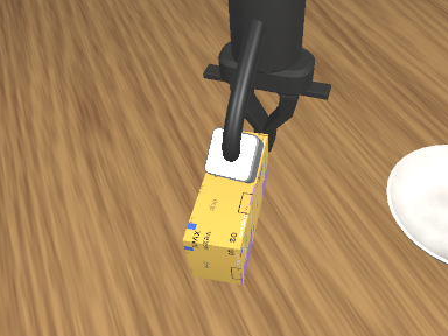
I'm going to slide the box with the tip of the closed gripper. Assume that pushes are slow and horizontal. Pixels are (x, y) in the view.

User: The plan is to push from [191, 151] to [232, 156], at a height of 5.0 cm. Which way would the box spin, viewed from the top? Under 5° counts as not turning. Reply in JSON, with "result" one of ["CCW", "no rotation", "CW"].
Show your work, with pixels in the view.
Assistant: In the view, it goes mostly right.
The center of mass is at [231, 203]. Projected to the push's height, it's at [230, 188].
The push's line passes above the center of mass.
Pushing right, above the center of mass, turns it clockwise.
Answer: {"result": "CW"}
